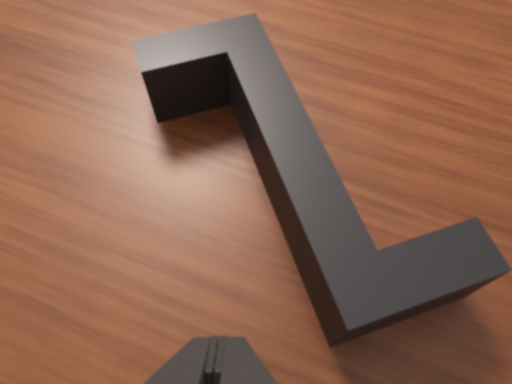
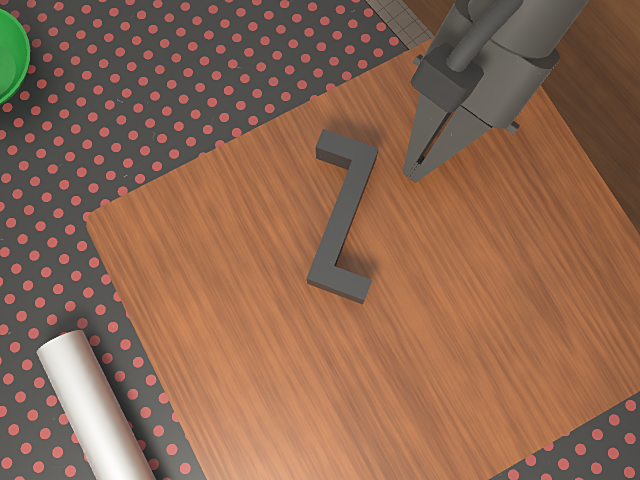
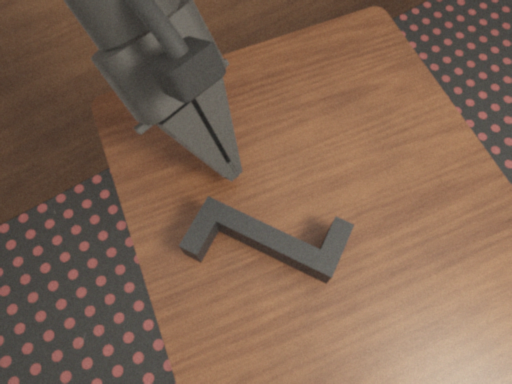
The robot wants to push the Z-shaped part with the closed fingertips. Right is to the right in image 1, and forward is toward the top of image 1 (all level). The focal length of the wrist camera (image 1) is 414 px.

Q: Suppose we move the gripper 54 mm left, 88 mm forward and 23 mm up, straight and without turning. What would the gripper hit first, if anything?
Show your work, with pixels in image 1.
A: Path of the gripper's tip: [219, 357] to [73, 84]
Height above the table: 14 mm to 37 mm
Nothing is in the way.
Answer: Nothing
